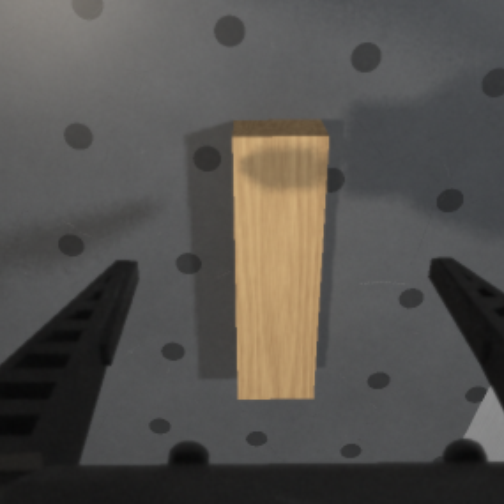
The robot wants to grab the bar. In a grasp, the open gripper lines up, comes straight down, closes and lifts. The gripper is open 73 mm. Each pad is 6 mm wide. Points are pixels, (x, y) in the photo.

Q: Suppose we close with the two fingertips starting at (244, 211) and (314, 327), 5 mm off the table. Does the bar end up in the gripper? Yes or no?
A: No
